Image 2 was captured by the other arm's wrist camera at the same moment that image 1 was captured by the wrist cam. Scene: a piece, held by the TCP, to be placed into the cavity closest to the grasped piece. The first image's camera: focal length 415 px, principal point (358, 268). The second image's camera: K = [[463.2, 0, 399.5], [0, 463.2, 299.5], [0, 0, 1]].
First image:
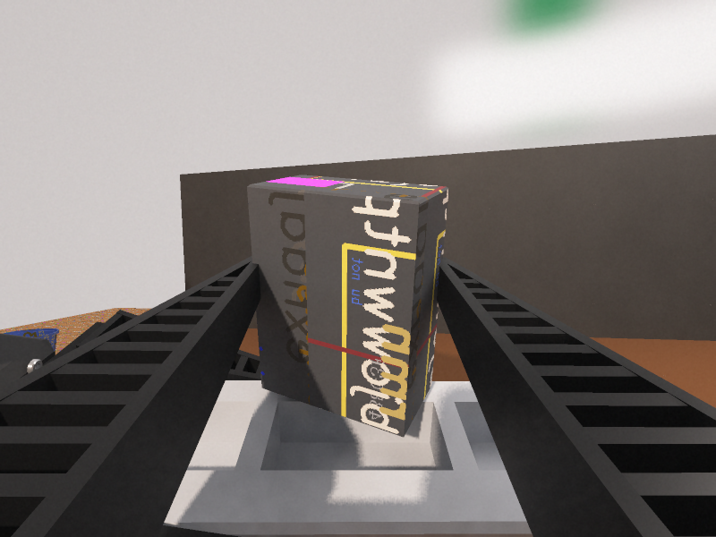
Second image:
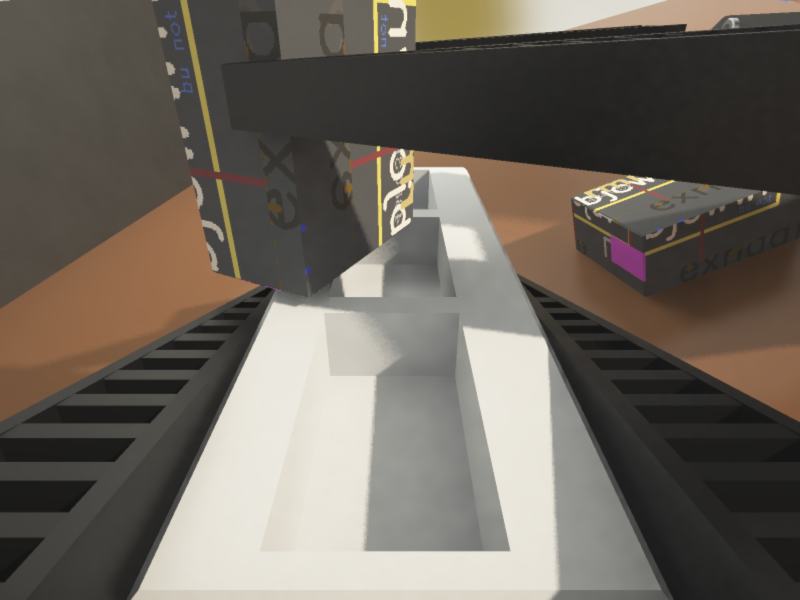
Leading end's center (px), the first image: (347, 388)
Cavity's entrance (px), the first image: (356, 432)
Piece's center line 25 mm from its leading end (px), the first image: (347, 322)
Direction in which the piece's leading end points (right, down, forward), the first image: [-0.02, 0.94, 0.34]
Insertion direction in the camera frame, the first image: [-0.02, 0.94, 0.34]
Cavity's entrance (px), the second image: (393, 249)
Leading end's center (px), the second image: (324, 245)
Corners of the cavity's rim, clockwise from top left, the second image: (350, 216), (439, 216), (456, 296), (328, 296)
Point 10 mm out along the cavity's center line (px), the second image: (393, 214)
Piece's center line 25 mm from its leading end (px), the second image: (315, 147)
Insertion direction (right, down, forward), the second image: [0.00, 0.87, 0.50]
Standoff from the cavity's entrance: 2.4 mm
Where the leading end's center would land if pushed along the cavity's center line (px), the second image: (325, 254)
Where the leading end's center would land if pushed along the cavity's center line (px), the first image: (347, 394)
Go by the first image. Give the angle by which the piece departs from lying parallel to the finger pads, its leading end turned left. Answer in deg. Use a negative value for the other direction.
0.0
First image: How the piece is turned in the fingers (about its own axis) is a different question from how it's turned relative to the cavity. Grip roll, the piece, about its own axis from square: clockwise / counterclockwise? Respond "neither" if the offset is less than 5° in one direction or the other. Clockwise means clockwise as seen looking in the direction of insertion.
Clockwise
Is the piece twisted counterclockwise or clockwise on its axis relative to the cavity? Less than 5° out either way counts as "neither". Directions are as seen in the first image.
Clockwise
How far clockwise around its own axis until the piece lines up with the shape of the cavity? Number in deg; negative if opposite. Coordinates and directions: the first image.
-27.0
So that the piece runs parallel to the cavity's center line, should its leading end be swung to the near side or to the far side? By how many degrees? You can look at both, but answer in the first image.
0.0°
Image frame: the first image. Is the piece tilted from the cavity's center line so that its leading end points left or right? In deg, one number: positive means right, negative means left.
0.0
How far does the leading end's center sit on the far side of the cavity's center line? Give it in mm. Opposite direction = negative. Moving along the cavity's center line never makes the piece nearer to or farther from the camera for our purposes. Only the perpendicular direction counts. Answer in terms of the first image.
18.1
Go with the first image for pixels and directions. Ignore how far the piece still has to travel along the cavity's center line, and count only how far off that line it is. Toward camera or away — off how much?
18.1 mm away from the camera.
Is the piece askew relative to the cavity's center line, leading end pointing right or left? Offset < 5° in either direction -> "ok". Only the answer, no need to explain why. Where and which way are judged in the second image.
ok
